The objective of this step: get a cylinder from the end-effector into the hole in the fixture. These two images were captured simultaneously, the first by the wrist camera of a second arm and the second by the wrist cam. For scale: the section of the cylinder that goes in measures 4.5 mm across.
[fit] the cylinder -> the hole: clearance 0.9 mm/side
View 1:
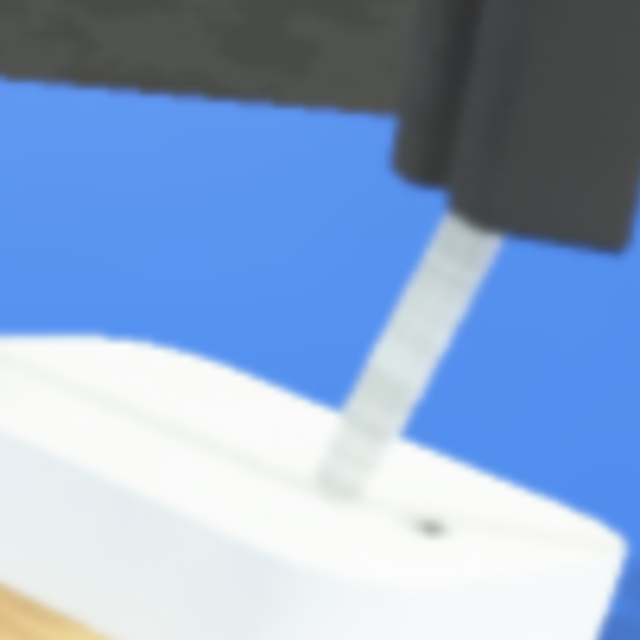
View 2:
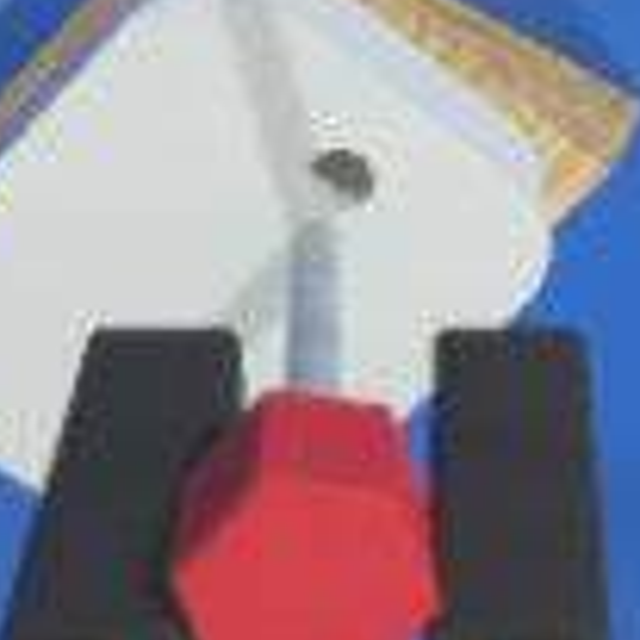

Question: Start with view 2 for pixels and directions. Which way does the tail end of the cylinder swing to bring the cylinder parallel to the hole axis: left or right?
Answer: Left
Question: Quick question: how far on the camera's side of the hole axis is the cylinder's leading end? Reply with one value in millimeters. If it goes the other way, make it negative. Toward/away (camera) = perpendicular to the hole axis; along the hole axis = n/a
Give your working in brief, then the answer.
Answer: View 2: tip at x=316, y=245, hole at x=339, y=180
View 1: tip at x=334, y=490, hole at x=416, y=524
Let g be the gap along the axis, d the offset away from view 2's camera, and s the offset to the right in view 2
s ≈ -1.4 mm
In view 2 it looks 5.8 mm out along the axis: 0.55 g + 0.83 d + 0.01 s = 5.8
In view 1 it looks 0.8 mm out along the axis: 0.97 g - 0.03 d - 0.23 s = 0.8
Solving: g = 0.7 mm, d = 6.5 mm
Answer: -6.5
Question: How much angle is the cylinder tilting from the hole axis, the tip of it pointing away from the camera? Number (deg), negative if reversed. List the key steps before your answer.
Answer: If it were straight, the cylinder would be seen about 36° from end-on
It's seen about 24° from end-on
Its tail end leans 36 - 24 = 12° closer to the camera, so its tip points farther from the camera
Answer: 12
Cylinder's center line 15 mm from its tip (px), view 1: x=429, y=311
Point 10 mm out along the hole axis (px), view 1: x=454, y=396
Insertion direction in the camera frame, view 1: [-0.25, 0.89, 0.38]
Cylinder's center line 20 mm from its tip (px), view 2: x=313, y=356
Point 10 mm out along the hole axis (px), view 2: x=333, y=249
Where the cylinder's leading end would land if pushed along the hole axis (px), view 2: x=317, y=241
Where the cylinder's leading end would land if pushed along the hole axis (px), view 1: x=332, y=498
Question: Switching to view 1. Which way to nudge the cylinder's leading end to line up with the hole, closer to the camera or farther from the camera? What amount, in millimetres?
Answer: 0.8 mm closer
